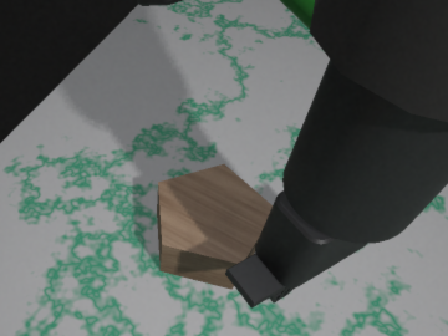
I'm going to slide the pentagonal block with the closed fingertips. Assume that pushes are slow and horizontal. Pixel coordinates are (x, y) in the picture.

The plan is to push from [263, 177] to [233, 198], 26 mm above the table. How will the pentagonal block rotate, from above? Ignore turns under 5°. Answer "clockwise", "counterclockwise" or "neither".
neither
